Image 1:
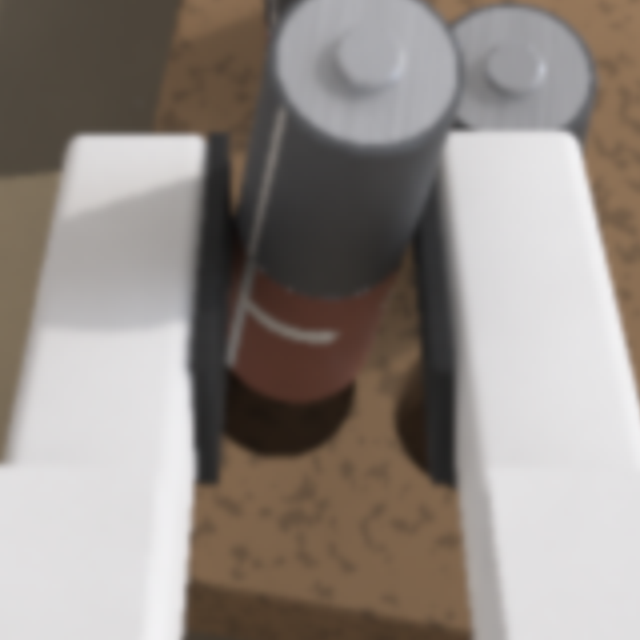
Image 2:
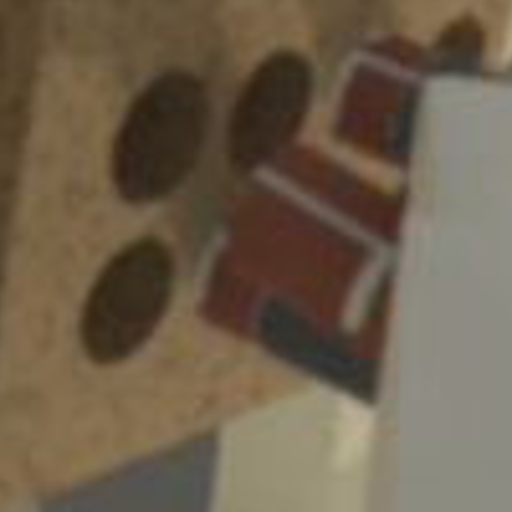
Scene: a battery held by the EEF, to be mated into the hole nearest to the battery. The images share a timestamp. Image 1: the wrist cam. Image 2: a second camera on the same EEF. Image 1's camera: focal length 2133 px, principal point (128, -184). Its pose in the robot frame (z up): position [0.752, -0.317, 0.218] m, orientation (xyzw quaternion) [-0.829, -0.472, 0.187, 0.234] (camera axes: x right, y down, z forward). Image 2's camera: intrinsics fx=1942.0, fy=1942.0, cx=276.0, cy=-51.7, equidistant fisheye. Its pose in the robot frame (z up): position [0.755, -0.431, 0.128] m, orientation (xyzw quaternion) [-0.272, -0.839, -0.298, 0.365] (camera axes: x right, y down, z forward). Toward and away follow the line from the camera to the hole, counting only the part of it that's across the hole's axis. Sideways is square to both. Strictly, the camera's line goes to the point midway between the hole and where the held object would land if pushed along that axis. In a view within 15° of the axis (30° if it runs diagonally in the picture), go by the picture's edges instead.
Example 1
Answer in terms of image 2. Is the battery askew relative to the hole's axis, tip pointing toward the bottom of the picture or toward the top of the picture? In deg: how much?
Up, 6°
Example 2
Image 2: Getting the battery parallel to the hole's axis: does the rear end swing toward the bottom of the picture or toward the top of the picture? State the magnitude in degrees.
Up, 6°
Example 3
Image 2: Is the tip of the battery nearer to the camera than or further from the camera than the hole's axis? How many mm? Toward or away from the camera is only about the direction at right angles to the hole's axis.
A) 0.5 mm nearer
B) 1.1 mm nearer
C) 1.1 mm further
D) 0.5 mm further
C
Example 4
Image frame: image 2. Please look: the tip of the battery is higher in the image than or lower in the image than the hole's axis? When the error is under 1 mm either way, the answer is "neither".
Lower
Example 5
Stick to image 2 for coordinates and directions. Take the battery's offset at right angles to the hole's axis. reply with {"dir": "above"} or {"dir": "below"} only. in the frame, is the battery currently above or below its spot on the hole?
{"dir": "below"}
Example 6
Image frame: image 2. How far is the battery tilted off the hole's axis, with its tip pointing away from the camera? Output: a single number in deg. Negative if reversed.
-5
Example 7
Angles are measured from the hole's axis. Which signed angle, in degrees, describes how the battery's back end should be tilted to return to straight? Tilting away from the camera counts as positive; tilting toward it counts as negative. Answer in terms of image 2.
-5°
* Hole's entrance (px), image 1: (278, 382)
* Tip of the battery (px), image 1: (293, 326)
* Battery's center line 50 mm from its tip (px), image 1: (367, 62)
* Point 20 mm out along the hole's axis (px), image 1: (271, 303)
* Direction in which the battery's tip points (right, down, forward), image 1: [-0.04, 0.57, 0.82]
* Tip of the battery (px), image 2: (269, 205)
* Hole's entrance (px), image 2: (160, 137)
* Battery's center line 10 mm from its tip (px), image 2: (350, 256)
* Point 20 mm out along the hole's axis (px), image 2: (318, 212)
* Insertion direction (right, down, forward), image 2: [-0.77, -0.30, 0.56]
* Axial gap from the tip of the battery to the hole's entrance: 14.2 mm
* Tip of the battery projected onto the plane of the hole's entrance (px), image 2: (160, 152)
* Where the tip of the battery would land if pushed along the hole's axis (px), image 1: (297, 380)
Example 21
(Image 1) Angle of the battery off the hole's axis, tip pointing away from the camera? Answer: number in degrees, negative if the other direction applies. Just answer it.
0
